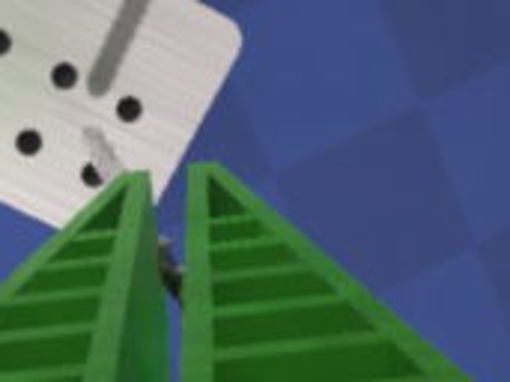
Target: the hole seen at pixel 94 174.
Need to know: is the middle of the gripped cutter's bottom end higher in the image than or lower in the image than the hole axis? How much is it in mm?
Higher, 7 mm

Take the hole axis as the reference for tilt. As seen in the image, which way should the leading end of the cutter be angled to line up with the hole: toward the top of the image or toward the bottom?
bottom

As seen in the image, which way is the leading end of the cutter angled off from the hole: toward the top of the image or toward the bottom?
top

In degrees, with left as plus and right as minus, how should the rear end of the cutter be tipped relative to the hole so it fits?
+2°

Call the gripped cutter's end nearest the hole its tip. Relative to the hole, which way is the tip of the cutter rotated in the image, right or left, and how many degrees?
Left, 2 degrees
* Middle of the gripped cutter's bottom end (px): (91, 136)
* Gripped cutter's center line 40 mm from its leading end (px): (169, 264)
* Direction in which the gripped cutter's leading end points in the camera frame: [-0.26, -0.33, 0.91]
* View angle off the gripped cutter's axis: 24°
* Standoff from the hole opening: 6 mm
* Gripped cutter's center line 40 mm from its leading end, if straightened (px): (157, 221)
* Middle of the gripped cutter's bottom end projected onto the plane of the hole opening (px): (83, 125)
